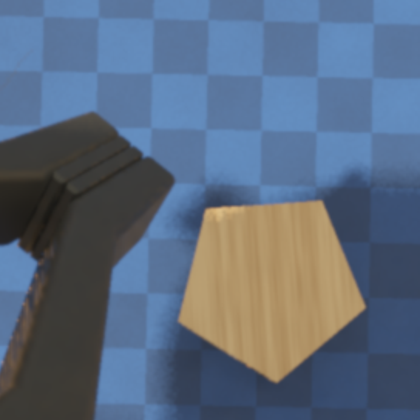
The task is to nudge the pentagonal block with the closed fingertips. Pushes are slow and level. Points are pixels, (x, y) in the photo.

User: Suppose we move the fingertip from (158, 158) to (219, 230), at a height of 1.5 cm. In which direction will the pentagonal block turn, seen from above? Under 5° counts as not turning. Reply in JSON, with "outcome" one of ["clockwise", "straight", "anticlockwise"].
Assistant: {"outcome": "straight"}
